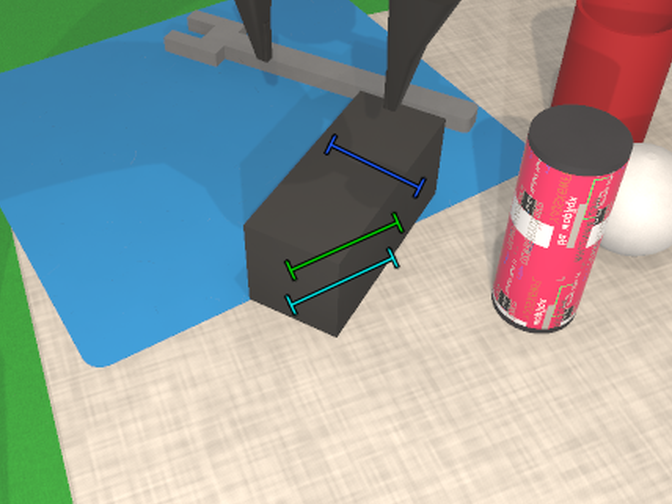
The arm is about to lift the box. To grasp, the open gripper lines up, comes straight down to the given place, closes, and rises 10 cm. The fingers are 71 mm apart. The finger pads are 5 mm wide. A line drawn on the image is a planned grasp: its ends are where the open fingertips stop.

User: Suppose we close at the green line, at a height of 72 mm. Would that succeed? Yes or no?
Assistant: No
